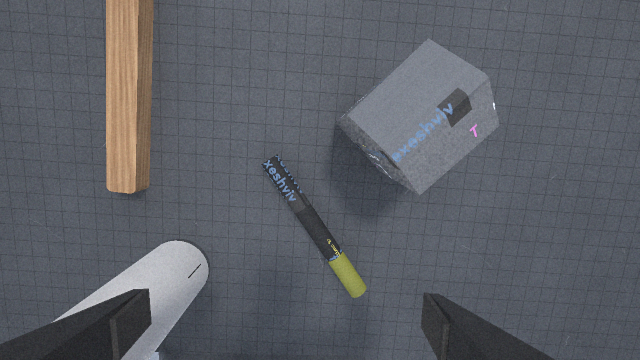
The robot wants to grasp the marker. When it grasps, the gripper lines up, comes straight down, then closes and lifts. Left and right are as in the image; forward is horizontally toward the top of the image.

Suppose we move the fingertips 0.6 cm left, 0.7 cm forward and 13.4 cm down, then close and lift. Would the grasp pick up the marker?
No.

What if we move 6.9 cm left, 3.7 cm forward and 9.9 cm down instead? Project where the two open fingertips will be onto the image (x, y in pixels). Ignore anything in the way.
(126, 171) and (273, 174)

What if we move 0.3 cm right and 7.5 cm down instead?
(225, 234) and (384, 237)
